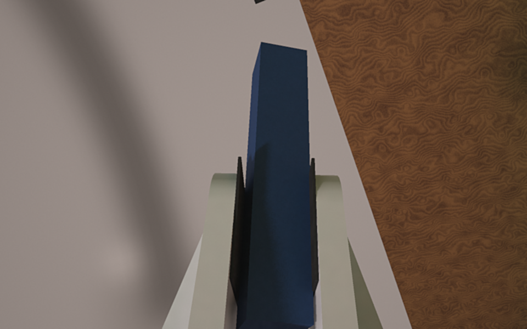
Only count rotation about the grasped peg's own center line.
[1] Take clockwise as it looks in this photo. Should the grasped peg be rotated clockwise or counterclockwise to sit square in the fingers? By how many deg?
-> Counterclockwise, 13 deg
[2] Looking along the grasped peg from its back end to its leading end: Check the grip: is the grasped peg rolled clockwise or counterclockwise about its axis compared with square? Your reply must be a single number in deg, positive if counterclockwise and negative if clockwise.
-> -13
